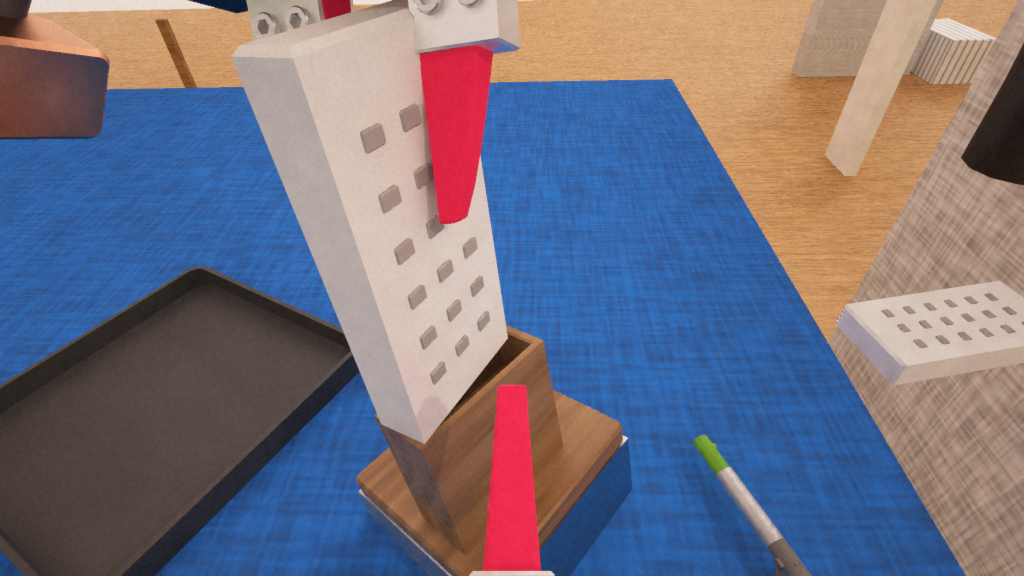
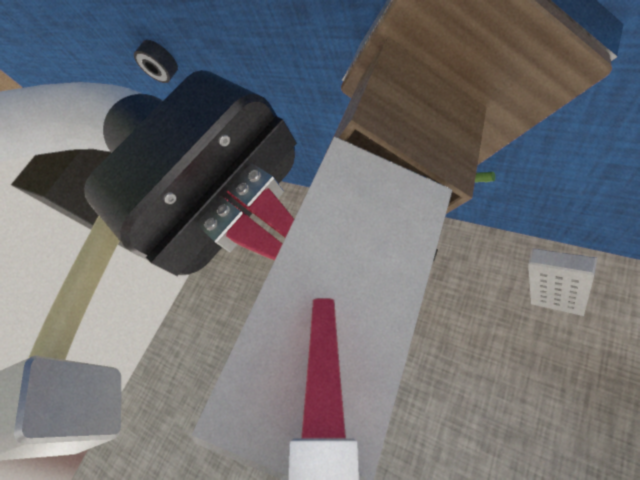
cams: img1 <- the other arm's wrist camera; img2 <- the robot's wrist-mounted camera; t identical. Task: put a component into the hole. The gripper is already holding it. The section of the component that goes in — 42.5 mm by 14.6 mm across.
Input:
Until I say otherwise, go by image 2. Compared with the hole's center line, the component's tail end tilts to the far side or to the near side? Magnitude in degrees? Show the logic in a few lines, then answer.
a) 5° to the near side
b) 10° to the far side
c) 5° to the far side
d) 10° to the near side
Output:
If it were straight, the component would be seen about 47° from end-on
It's seen about 52° from end-on
Its tail end leans 52 - 47 = 5° to the far side, so its tip points to the near side
Answer: c
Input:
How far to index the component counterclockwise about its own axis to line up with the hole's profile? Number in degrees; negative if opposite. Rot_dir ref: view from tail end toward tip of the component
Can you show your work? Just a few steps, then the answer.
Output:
Across its tip, its midline runs from x=334, y=148 to x=438, y=195
Matched to the hole, that would run from x=338, y=142 to x=432, y=200
So it's rolled about 12° counterclockwise
Answer: -12
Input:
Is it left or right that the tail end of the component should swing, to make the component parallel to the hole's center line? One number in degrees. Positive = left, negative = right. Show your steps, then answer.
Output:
Tip at x=386, y=172
50 mm back along its center line: x=337, y=303
If it were straight, that would be at x=344, y=300
The difference has a component of 6.1 px left
At about 3.52 px/mm, that's 6.1 / 3.52 = 1.7 mm
Its tail end leans asin(1.7 / 50) = 2° that way, so its tip points right
Answer: -2
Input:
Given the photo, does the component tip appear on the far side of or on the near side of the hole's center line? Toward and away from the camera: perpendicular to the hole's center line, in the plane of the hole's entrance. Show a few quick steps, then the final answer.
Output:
Image 2: tip at x=386, y=172, hole at x=395, y=177
Image 1: tip at x=450, y=381, hole at x=462, y=376
Let g be the gap along the axis, d the offset away from image 2's camera, and s the offset to the right in image 2
s ≈ -3.5 mm
In image 2 it looks -0.8 mm out along the axis: 0.74 g + 0.67 d + 0.01 s = -0.8
In image 1 it looks -0.2 mm out along the axis: 0.76 g - 0.38 d + 0.53 s = -0.2
Solving: g = 1.0 mm, d = -2.3 mm
Answer: Near side
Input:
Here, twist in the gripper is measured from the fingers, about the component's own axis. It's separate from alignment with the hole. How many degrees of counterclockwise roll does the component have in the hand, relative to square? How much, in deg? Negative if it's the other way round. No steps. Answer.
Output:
-13
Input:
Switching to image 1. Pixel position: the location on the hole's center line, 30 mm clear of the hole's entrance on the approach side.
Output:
x=436, y=292
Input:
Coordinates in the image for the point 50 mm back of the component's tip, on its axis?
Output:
x=411, y=232
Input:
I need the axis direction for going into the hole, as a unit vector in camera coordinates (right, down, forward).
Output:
[0.18, 0.82, 0.54]
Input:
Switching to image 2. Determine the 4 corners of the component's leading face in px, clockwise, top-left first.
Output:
x=338, y=138, x=447, y=187, x=430, y=203, x=331, y=158
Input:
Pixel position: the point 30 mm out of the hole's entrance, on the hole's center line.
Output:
x=374, y=246
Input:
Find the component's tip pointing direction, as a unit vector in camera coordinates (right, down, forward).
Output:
[0.36, -0.84, 0.41]
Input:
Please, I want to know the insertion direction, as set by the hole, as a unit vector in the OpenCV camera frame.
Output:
[0.32, -0.81, 0.49]
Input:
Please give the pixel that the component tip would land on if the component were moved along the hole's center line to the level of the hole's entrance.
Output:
x=387, y=170
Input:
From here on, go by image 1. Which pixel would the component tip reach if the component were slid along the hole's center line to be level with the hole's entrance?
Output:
x=451, y=383
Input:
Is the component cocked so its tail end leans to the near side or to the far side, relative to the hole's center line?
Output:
Near side
